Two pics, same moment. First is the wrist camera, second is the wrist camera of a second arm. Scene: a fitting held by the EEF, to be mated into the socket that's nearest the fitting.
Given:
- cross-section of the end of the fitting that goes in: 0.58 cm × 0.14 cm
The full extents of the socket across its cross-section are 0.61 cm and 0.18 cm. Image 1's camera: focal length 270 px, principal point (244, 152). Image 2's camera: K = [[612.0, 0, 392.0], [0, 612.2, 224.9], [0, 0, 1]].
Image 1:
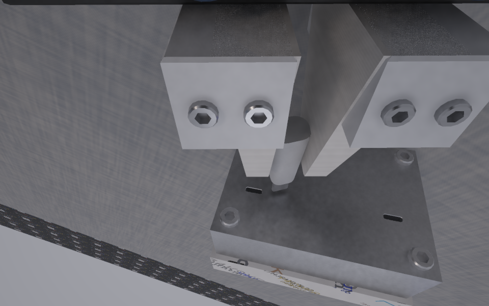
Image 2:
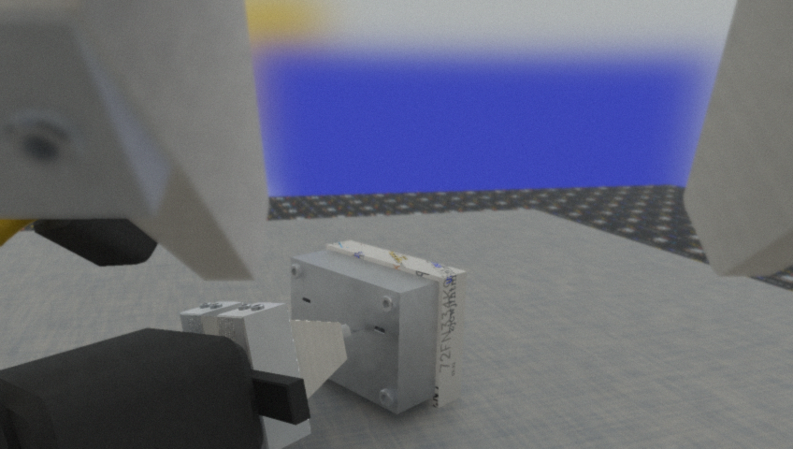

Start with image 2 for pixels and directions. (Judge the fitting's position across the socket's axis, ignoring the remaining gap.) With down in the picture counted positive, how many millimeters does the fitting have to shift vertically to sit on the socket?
3 mm
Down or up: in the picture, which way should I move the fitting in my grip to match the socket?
down
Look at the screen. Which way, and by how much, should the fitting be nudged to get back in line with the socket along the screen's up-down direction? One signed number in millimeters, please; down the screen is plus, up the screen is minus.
+3 mm
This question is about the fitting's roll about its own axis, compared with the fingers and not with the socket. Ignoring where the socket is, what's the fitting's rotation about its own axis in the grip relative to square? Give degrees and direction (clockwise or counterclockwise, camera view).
13.7° counterclockwise
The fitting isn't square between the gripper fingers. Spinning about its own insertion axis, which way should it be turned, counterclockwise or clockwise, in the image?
clockwise
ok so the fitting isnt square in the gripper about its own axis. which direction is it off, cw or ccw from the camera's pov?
ccw
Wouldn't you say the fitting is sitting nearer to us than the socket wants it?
No
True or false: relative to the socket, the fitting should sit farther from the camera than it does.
False
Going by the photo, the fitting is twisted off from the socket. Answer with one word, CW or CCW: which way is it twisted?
CCW
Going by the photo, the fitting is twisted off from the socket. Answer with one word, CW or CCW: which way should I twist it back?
CW
